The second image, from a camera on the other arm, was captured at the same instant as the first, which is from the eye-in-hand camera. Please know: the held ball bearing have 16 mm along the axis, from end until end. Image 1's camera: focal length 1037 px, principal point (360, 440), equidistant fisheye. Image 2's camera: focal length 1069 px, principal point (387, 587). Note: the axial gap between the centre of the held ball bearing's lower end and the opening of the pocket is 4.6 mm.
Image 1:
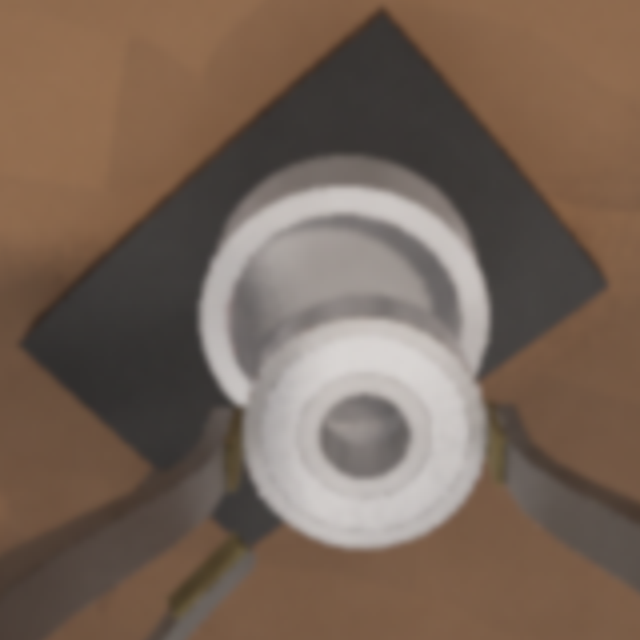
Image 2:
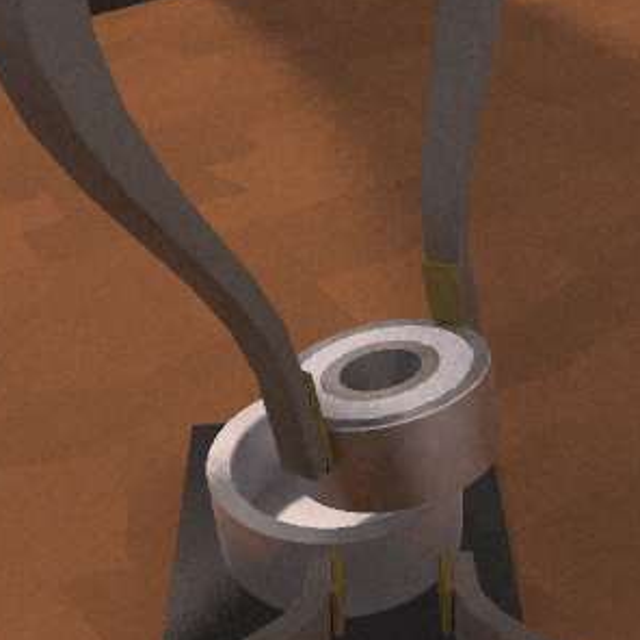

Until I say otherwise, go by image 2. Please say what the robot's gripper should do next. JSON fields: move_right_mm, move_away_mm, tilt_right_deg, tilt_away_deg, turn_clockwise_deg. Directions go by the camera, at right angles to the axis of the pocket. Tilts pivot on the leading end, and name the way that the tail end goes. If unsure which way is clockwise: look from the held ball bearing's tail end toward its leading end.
{"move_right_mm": -11.1, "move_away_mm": 5.5, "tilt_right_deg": 8, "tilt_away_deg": -7, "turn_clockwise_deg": 0}
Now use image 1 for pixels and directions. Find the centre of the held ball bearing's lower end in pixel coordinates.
(364, 403)
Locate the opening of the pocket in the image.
(344, 324)
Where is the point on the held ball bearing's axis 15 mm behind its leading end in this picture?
(364, 435)
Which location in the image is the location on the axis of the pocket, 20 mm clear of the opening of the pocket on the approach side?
(343, 383)
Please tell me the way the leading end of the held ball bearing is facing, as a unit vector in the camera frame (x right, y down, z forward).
[0.00, -0.35, 0.94]
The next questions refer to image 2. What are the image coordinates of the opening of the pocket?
(335, 455)
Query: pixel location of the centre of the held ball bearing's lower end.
(397, 450)
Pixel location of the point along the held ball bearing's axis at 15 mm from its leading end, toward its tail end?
(381, 374)
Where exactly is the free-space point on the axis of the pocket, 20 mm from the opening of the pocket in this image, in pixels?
(326, 361)
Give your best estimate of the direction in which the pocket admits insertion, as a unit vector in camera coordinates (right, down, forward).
[0.04, 0.70, 0.72]
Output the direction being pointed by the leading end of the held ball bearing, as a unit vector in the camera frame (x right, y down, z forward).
[0.19, 0.76, 0.62]
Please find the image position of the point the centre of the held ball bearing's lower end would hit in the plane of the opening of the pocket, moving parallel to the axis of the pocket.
(398, 471)
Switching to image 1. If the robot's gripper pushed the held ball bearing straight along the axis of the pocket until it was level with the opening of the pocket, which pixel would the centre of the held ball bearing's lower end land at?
(364, 389)
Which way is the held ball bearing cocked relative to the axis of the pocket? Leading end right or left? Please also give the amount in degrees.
0°
